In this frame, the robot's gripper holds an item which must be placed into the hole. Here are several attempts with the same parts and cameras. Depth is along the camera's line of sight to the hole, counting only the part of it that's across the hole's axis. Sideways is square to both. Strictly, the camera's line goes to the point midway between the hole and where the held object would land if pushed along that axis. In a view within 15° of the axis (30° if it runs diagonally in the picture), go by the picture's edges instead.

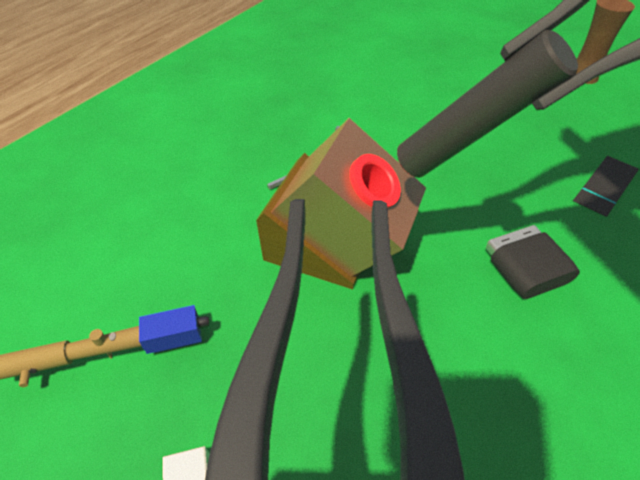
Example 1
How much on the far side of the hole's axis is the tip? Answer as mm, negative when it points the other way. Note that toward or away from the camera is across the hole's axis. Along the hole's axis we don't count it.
0.8
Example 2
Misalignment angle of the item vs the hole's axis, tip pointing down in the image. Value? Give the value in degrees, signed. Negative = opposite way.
0
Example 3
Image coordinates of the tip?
[410, 161]
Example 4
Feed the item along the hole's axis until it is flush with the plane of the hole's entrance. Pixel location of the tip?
[381, 182]
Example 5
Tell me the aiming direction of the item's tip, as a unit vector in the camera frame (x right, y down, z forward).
[-0.54, 0.37, 0.76]

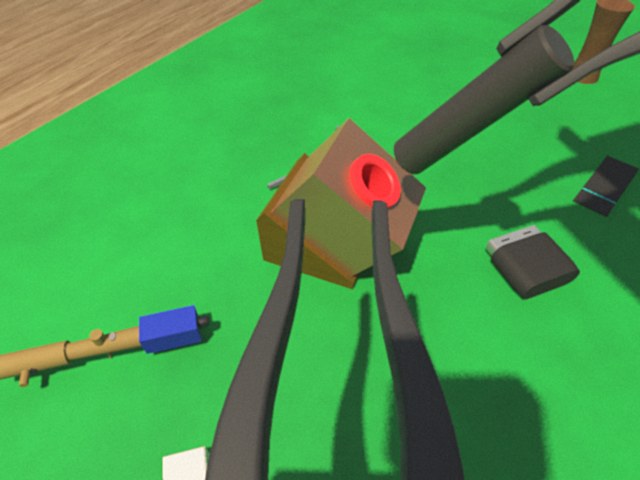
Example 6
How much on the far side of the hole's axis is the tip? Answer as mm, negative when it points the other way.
0.0
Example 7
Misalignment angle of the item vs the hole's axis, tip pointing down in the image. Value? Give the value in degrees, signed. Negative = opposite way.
0
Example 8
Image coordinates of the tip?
[407, 158]
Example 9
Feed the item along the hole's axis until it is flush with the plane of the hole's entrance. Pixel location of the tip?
[378, 179]
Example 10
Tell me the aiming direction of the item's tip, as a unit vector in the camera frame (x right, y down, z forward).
[-0.54, 0.37, 0.76]

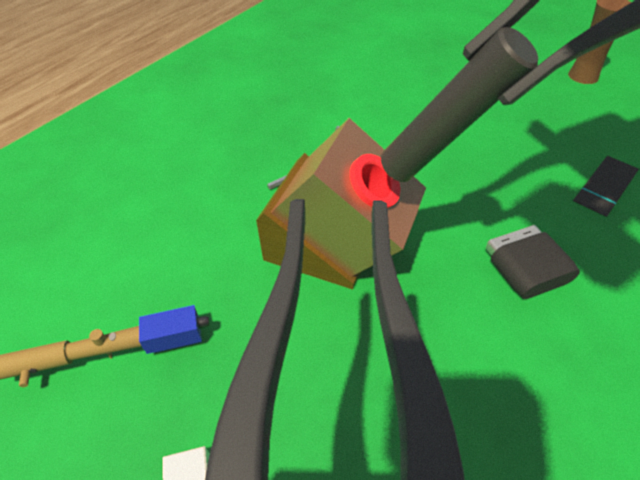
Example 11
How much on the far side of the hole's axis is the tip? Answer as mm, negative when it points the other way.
-0.1
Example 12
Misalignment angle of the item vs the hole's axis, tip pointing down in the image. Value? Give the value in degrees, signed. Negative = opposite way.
6
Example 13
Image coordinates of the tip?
[395, 166]
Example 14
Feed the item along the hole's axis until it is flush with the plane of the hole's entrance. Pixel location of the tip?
[377, 179]
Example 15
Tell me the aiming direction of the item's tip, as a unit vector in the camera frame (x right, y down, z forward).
[-0.46, 0.44, 0.77]

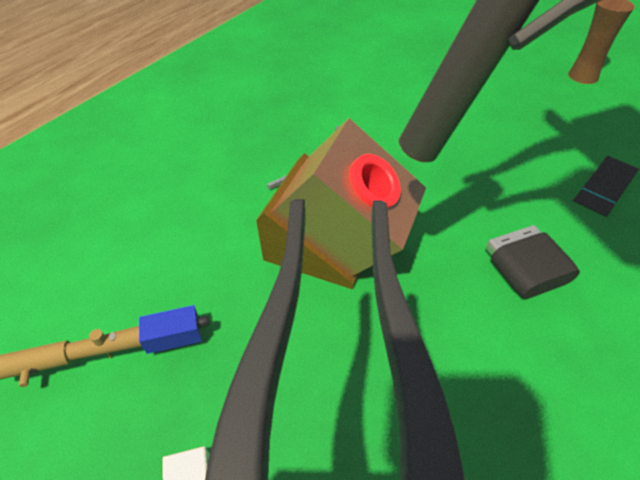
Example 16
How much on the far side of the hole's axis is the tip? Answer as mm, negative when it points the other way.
-4.8
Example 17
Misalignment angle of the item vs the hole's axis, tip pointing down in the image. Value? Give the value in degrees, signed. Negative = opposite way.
20
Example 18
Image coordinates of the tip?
[416, 150]
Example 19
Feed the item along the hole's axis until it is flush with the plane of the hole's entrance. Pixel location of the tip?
[371, 183]
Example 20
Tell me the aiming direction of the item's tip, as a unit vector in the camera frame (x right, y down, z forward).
[-0.34, 0.65, 0.69]

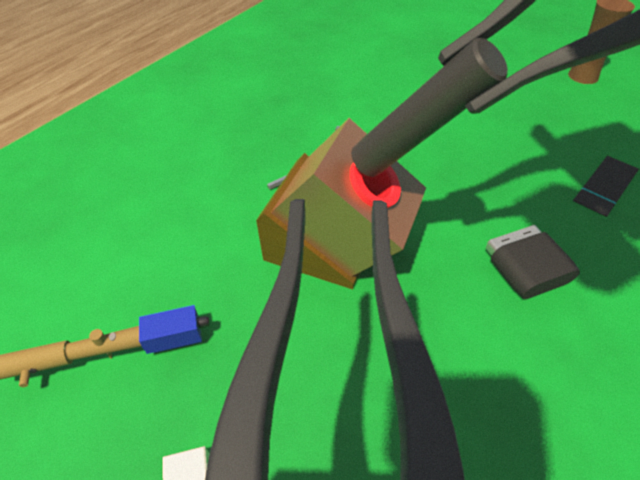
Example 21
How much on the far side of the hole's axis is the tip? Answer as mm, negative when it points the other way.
-2.6
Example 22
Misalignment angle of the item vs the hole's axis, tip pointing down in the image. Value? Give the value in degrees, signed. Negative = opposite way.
0
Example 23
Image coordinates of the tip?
[365, 160]
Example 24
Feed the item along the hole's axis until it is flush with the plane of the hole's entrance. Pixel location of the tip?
[361, 164]
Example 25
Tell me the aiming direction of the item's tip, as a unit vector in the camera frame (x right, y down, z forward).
[-0.54, 0.37, 0.76]

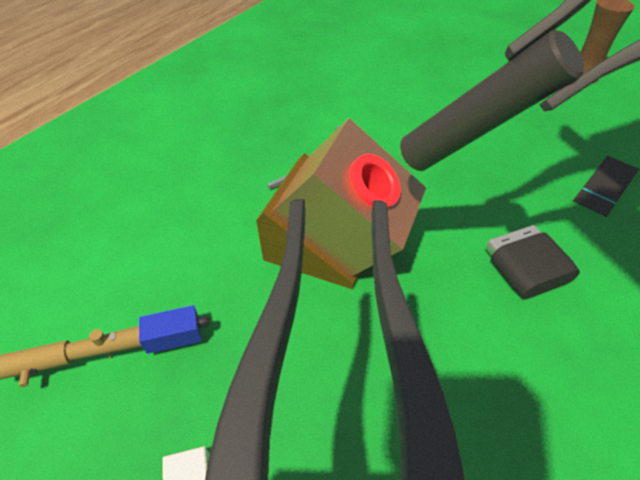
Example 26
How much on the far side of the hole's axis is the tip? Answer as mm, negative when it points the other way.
3.1
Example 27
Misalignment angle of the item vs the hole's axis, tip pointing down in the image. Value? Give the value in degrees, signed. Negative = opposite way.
-3
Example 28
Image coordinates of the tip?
[413, 154]
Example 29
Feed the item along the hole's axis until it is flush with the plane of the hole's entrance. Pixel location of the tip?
[382, 177]
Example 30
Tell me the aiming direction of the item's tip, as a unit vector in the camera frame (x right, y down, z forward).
[-0.54, 0.31, 0.78]

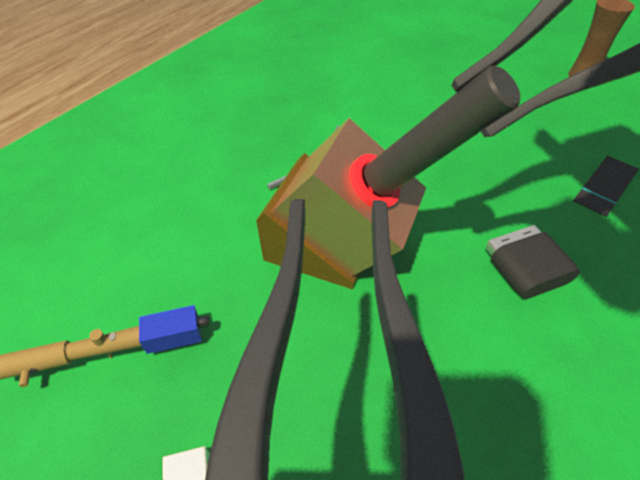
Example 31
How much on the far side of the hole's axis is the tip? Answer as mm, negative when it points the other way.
-0.1
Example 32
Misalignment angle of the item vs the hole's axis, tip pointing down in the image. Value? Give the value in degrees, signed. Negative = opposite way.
0
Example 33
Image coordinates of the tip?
[378, 179]
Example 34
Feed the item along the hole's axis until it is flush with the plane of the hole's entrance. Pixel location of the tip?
[377, 179]
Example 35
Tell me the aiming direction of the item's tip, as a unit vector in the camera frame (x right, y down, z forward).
[-0.54, 0.37, 0.76]

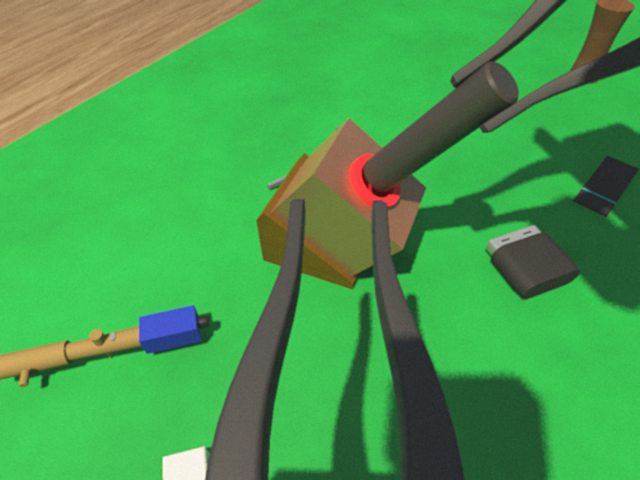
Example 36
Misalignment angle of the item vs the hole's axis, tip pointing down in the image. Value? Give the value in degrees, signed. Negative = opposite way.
0
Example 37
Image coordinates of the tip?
[377, 175]
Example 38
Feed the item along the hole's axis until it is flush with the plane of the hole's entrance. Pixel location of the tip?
[376, 176]
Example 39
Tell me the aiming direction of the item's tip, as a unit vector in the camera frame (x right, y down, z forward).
[-0.54, 0.37, 0.76]
